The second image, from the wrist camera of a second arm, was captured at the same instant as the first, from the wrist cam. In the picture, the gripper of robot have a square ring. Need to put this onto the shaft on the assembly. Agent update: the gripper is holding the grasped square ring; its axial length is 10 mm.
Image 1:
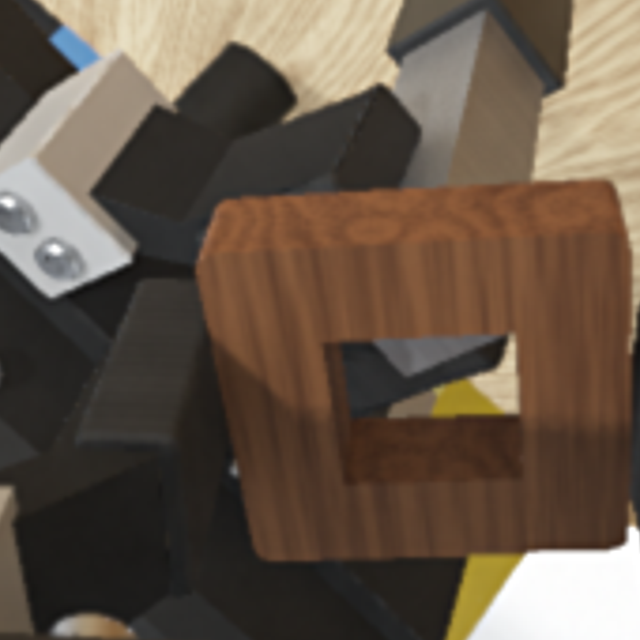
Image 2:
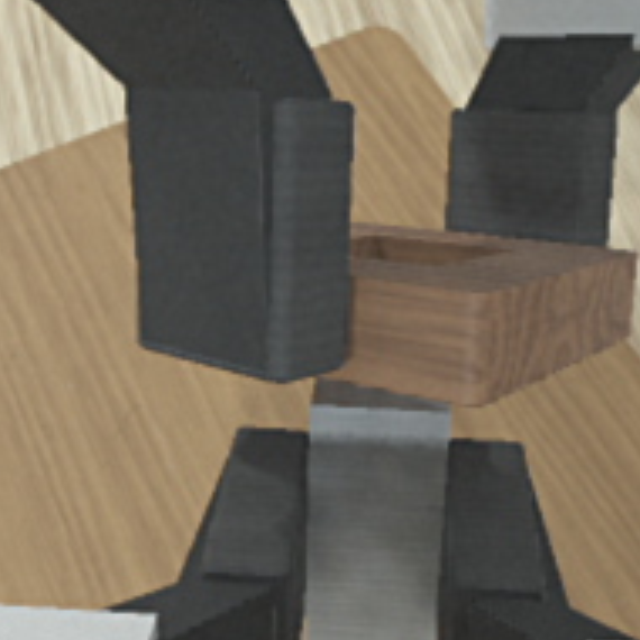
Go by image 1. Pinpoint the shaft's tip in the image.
(418, 311)

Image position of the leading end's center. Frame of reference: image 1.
(427, 349)

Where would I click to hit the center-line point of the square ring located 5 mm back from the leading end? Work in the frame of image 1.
(426, 381)

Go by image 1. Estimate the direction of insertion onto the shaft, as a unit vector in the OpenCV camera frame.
[0.18, -0.56, 0.81]

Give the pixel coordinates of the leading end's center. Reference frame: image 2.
(398, 338)

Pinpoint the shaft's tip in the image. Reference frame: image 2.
(381, 380)

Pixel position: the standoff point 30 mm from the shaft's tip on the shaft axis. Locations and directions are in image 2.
(395, 97)

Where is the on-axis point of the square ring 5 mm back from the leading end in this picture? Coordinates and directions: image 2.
(400, 292)

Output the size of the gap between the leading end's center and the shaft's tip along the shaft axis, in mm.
5 mm

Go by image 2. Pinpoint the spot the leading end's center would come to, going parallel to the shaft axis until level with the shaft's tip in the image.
(396, 378)

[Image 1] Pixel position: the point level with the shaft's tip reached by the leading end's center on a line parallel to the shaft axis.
(434, 318)

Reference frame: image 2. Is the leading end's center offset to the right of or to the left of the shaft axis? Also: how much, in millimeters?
right, 2 mm

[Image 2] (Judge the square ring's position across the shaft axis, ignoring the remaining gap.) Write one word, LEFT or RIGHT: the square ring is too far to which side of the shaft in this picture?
RIGHT

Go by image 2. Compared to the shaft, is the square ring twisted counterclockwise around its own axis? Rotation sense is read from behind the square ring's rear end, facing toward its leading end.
no

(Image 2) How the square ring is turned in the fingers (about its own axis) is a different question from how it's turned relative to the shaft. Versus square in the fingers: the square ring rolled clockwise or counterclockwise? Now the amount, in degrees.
counterclockwise, 6 deg

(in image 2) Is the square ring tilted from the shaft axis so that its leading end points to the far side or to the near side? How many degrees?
near side, 9 deg

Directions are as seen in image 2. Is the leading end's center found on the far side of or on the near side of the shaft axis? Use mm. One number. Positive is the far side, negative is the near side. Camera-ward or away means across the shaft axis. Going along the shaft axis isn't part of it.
+1

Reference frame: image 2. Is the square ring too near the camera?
No
